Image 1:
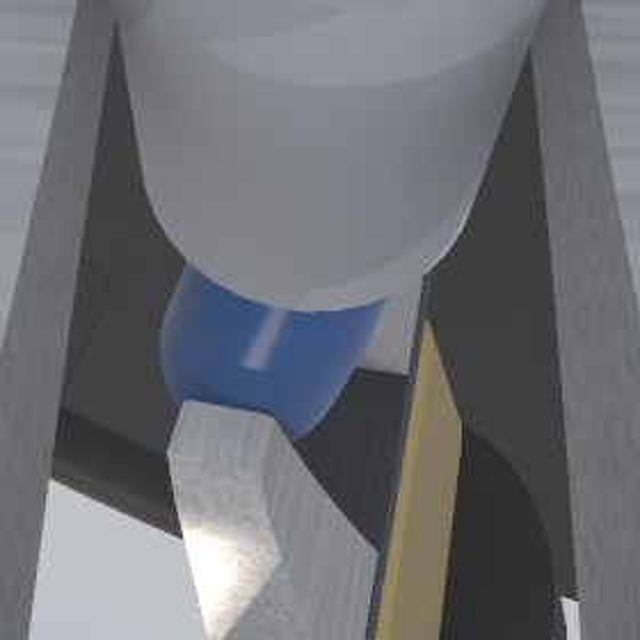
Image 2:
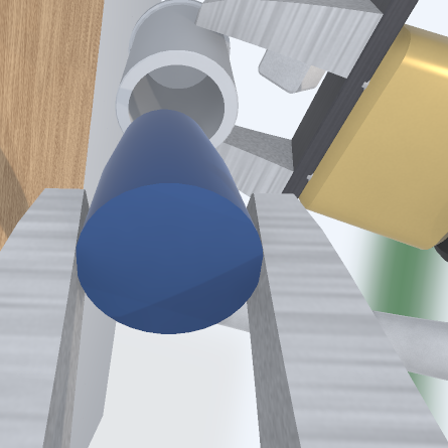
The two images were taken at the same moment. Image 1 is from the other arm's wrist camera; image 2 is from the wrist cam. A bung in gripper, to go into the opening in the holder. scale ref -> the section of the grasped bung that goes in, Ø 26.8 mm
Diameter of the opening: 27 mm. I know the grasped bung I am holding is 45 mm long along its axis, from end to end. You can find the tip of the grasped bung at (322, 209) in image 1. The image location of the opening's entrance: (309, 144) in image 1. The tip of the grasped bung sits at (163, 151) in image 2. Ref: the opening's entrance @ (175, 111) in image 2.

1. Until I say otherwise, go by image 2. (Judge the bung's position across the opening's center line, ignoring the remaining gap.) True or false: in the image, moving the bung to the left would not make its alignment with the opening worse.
False
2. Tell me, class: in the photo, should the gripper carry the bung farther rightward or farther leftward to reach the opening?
It should carry it farther rightward.
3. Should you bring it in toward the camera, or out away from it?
In toward the camera
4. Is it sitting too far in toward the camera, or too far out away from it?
Too far out away from it
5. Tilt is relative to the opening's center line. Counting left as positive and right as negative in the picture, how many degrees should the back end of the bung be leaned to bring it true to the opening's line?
3°
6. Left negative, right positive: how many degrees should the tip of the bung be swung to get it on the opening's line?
3°
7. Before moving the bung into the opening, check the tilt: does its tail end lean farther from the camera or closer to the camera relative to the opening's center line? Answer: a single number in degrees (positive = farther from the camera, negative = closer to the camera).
-10
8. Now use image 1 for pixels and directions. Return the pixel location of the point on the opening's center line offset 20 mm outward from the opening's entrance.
(301, 231)
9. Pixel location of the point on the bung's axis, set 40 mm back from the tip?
(258, 334)
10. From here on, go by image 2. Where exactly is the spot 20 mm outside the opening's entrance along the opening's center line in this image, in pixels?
(173, 149)
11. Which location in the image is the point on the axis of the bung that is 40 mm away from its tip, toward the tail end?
(167, 247)
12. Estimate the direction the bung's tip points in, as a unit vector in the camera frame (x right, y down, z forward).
[0.04, -0.44, 0.90]
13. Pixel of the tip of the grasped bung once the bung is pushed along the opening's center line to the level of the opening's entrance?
(166, 116)
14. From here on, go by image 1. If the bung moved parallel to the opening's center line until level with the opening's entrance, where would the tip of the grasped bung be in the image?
(331, 127)
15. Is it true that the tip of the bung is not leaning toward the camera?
Yes
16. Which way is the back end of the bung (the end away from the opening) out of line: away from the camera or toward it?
Toward it
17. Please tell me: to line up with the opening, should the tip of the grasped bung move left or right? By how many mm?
left, 2.2 mm
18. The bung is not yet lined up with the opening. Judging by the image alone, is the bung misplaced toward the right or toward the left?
Toward the right
